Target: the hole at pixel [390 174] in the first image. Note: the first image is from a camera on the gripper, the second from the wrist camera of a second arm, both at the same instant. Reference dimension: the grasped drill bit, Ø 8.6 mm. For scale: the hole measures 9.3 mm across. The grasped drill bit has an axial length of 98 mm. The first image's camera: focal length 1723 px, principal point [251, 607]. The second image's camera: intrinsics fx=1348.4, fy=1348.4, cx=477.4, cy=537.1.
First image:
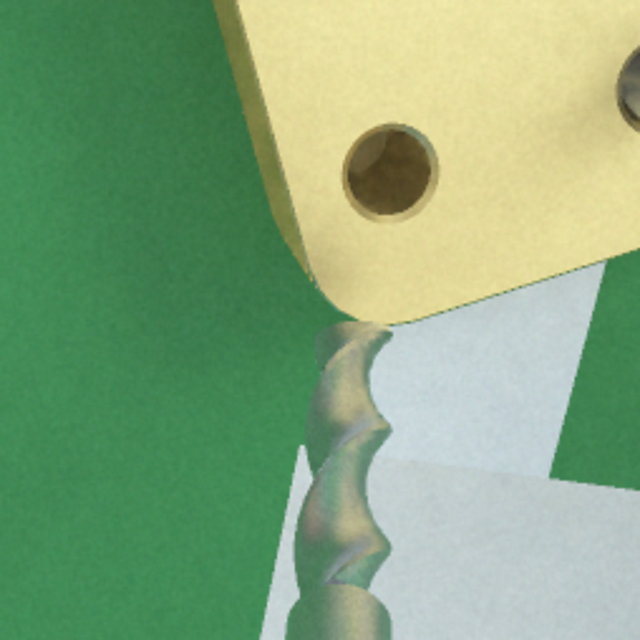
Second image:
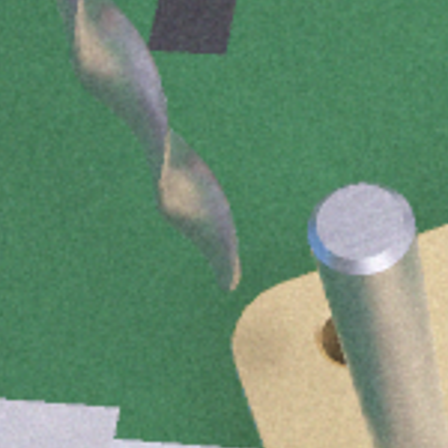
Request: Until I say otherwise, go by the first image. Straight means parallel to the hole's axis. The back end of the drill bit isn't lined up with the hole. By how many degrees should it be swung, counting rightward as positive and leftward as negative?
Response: +11°
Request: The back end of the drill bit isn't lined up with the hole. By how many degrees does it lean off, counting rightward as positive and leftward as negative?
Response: -11°
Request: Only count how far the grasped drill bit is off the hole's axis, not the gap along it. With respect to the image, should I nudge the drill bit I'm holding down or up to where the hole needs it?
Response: up
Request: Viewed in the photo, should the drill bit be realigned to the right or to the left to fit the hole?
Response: Right
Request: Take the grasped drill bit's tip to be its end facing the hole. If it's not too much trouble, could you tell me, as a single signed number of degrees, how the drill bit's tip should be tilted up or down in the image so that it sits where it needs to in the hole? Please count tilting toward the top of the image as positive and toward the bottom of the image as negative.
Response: -9°
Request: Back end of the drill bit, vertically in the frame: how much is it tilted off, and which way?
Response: 9°, down
